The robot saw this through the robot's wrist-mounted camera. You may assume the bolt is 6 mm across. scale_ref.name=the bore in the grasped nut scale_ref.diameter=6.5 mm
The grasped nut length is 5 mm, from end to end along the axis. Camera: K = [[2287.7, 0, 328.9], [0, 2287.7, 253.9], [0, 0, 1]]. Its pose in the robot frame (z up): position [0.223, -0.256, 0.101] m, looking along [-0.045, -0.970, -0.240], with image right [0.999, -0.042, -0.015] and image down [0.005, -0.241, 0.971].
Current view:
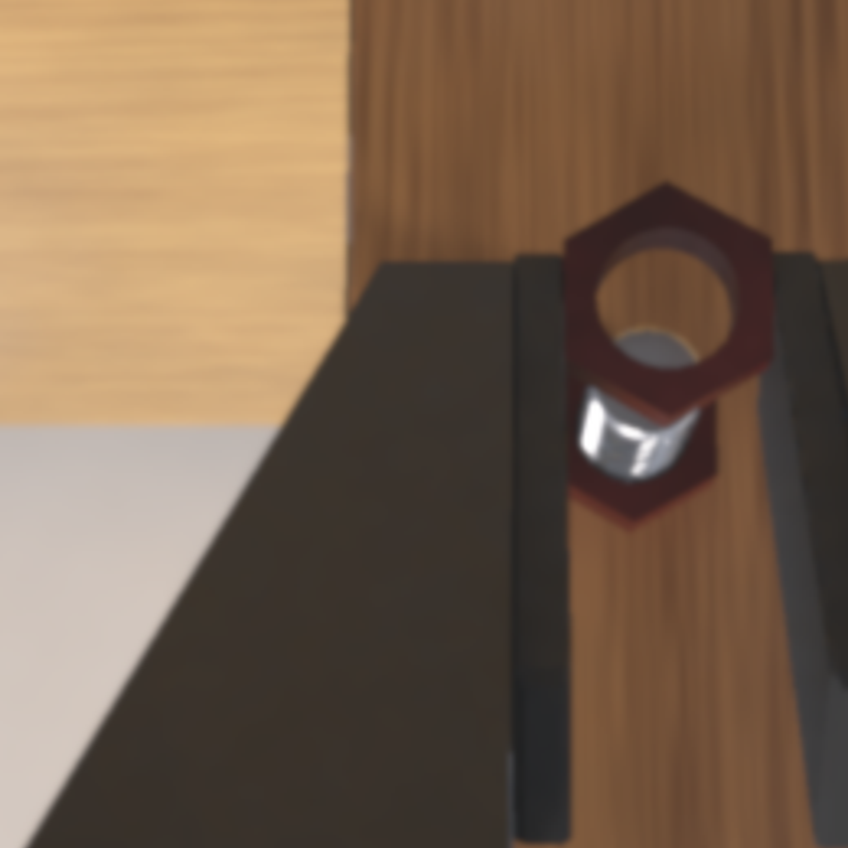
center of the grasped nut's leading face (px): (662, 315)
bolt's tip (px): (648, 381)
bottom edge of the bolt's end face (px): (650, 437)
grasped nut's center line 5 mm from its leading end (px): (668, 297)
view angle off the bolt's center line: 11 degrees
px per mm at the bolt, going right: 19.6
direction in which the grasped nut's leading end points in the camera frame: [0.09, 0.19, 0.98]
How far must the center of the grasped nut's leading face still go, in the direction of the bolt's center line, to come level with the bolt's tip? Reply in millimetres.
Can't tell exactly from nearly end-on: roughly 5 to 18 mm. A look from the side would settle it.
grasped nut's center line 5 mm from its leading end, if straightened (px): (669, 291)
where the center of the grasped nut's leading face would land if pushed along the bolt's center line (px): (651, 347)
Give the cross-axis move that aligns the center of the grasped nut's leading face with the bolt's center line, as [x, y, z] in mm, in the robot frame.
[-0.2, 0.0, 1.8]
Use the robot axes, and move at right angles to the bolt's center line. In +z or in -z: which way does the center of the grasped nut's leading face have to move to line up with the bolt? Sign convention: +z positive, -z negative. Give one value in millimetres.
+1.8
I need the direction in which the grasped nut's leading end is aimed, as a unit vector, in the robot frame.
[0.04, -1.00, -0.06]
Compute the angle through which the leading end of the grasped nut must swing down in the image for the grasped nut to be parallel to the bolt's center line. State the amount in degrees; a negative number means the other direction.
+3
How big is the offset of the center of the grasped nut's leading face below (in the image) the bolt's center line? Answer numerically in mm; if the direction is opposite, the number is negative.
-1.8
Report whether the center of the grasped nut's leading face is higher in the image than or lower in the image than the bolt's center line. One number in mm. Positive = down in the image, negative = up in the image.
-1.8
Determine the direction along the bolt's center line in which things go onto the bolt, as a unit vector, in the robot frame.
[0.03, -1.00, 0.00]
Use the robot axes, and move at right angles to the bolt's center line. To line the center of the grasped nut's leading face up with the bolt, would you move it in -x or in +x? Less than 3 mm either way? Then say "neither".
neither
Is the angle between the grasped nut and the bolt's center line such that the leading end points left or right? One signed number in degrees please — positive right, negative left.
+1
